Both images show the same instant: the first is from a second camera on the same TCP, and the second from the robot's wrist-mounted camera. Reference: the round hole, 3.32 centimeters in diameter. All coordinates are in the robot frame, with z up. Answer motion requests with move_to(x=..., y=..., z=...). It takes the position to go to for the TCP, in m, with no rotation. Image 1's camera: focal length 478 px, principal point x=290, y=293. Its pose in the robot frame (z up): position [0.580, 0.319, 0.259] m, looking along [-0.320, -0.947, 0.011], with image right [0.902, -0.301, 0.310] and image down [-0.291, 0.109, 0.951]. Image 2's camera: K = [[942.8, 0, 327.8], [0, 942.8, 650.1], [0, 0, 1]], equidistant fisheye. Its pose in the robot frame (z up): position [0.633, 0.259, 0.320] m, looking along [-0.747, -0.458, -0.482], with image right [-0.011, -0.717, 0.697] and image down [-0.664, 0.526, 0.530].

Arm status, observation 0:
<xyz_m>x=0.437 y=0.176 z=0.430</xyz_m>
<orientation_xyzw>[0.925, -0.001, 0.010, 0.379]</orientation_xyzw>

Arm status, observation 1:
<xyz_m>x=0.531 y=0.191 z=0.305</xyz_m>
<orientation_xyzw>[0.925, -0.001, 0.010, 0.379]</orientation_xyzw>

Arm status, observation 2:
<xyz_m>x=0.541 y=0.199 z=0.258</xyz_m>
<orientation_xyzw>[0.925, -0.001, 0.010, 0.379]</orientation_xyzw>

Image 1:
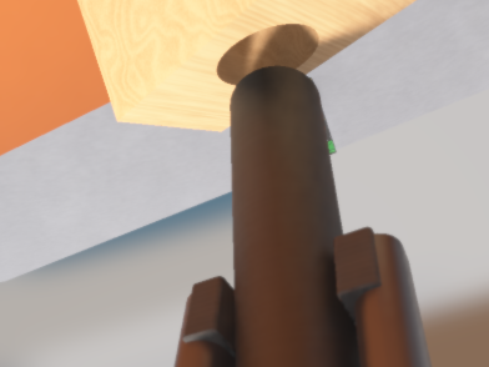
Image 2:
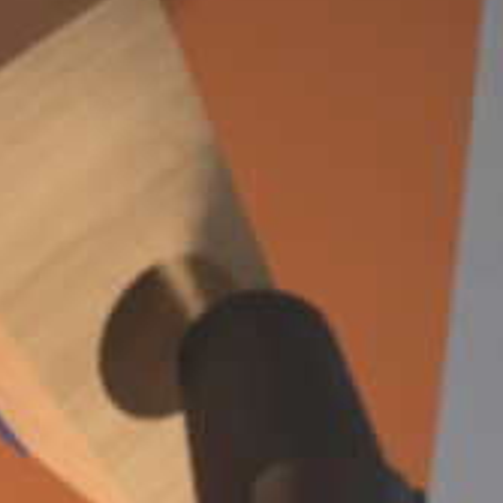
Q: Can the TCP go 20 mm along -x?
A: move_to(x=0.521, y=0.199, z=0.258)

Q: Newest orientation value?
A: [0.925, -0.001, 0.010, 0.379]
